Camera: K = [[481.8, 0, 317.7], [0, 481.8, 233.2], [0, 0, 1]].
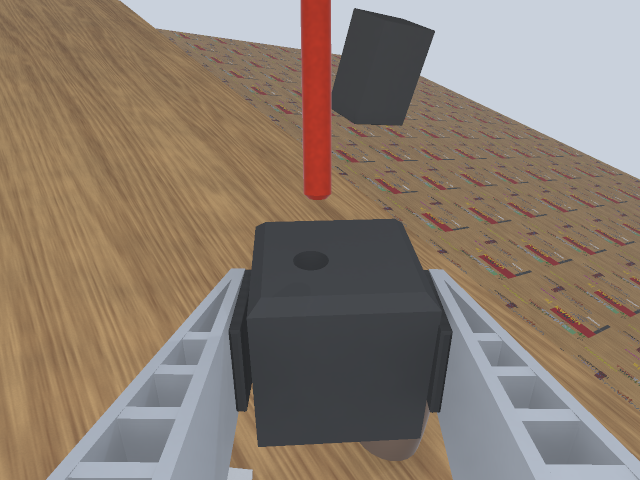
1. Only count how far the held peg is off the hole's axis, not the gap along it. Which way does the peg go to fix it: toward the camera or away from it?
Away from the camera, 1 mm.

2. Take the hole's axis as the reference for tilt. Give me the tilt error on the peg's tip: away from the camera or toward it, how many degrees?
Toward the camera, 16°

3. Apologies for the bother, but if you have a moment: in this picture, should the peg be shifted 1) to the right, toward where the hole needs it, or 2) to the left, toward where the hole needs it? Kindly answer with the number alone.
2
